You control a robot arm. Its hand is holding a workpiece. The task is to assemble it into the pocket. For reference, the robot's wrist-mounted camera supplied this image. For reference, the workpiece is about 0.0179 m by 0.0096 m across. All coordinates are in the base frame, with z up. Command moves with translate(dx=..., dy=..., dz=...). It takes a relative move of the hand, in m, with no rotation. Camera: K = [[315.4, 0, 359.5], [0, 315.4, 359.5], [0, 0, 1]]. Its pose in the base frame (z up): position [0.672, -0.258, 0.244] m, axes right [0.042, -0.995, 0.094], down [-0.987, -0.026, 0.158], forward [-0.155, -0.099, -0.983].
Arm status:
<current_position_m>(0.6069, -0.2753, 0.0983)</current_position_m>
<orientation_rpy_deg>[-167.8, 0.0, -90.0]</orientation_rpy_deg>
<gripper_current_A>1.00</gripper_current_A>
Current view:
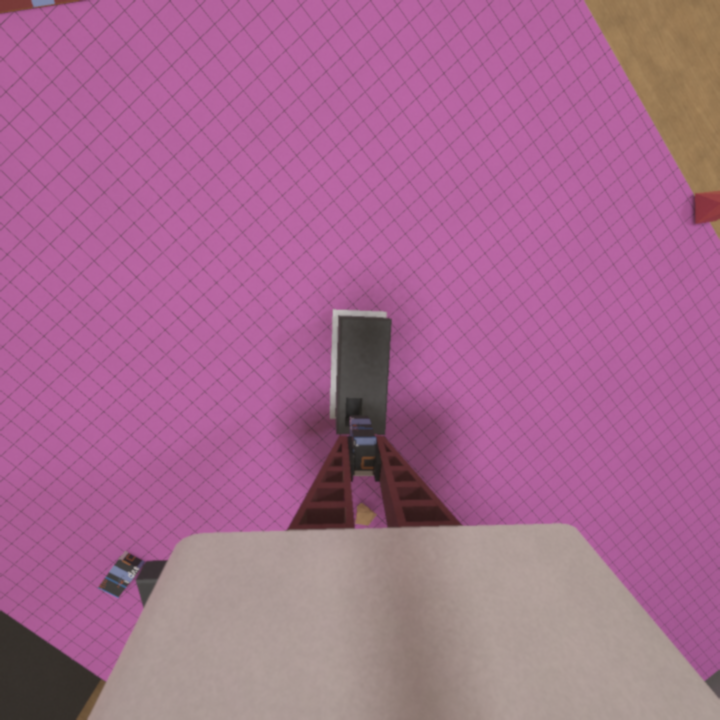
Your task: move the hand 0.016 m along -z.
translate(dx=0.0000, dy=0.0000, dz=-0.0160)
